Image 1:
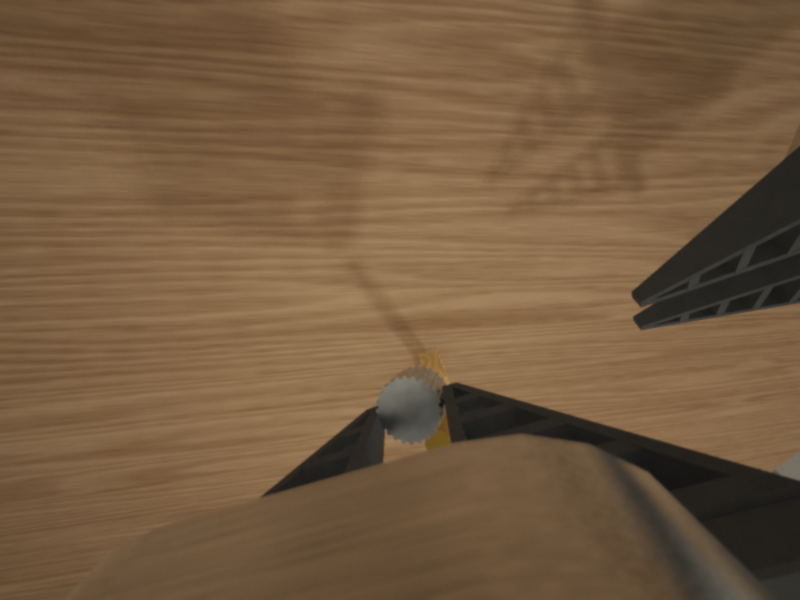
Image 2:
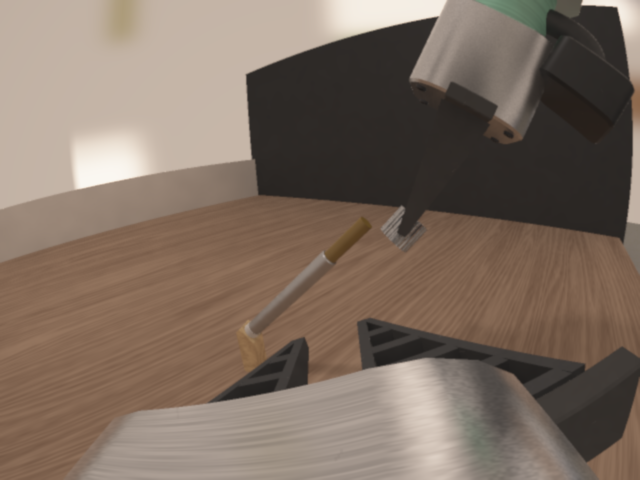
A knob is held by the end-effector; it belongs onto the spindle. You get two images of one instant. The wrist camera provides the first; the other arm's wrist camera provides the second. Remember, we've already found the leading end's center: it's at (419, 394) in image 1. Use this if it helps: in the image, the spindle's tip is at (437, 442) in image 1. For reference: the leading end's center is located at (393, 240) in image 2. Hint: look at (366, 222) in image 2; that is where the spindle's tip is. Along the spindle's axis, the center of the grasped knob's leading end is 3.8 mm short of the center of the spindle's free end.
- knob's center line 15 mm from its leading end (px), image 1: (409, 408)
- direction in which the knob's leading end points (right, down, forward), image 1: [0.25, 0.01, 0.97]
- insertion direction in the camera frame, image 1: [0.13, 0.12, 0.98]
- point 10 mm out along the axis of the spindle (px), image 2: (379, 209)
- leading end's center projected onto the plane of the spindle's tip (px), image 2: (388, 245)
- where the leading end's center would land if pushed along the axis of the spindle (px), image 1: (420, 392)
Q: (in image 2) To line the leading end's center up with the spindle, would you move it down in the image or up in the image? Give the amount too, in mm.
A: up, 16.5 mm
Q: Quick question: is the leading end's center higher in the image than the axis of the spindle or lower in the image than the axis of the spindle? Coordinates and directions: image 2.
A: lower
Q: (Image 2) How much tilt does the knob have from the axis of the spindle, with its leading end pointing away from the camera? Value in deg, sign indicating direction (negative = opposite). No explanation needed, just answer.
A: -9
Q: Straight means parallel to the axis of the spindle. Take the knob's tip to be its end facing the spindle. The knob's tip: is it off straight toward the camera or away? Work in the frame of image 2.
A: Toward, by 9°.
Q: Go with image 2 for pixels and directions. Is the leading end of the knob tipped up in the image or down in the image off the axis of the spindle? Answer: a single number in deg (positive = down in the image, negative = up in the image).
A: +4
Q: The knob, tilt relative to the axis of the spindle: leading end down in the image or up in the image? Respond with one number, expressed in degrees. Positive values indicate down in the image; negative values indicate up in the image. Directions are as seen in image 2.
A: +4
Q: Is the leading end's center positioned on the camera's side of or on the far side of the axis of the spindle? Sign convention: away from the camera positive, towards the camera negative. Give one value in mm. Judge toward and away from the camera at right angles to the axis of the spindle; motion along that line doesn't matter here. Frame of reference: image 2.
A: +0.9
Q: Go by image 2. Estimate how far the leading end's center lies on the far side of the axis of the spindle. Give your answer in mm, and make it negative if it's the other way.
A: +0.9
